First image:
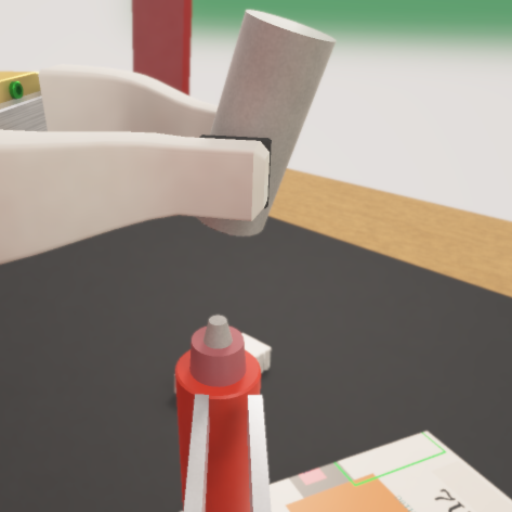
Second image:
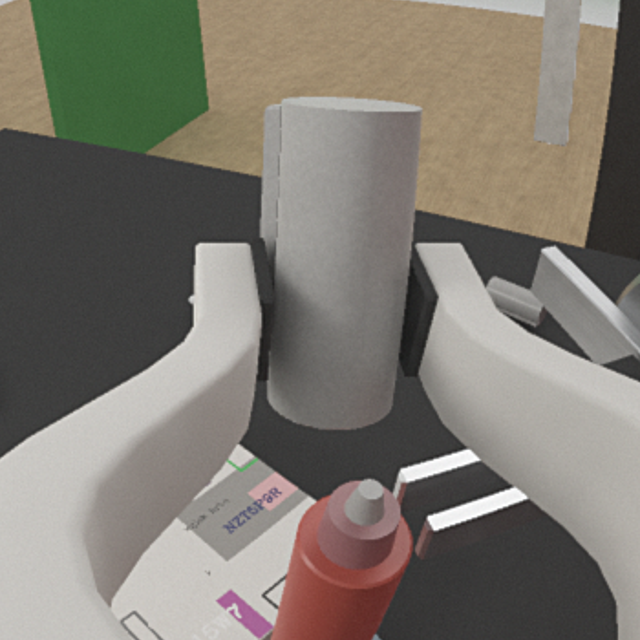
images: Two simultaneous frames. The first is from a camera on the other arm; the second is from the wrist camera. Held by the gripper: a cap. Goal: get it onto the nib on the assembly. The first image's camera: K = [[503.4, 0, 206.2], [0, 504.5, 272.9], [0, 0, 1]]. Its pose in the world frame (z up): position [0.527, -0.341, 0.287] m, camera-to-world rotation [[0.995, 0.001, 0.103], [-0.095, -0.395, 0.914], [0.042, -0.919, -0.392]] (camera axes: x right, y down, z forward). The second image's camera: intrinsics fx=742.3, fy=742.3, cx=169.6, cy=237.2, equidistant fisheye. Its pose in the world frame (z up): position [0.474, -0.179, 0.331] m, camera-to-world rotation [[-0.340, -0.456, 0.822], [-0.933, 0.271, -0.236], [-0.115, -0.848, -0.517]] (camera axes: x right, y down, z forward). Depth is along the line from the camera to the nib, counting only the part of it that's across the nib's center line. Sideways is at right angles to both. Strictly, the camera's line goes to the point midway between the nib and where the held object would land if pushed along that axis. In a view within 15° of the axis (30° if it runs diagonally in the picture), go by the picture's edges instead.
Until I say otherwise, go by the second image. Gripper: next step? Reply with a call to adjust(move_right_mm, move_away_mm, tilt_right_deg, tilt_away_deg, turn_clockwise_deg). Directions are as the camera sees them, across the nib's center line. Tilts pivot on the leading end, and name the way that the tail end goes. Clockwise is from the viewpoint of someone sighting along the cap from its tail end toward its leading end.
adjust(10.4, 4.3, 6, -16, 0)
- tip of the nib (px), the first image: (217, 320)
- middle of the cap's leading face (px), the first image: (226, 215)
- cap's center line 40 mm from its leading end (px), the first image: (282, 49)
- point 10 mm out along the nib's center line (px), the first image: (217, 286)
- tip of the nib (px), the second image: (370, 489)
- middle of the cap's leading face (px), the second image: (329, 399)
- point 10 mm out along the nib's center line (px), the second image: (381, 453)
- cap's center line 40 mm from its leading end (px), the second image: (350, 138)
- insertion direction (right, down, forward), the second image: [0.00, 0.84, 0.54]
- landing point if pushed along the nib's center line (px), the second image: (309, 494)
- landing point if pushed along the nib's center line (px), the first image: (226, 297)
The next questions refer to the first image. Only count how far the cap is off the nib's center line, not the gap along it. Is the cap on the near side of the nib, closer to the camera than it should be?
No
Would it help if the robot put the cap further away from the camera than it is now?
No
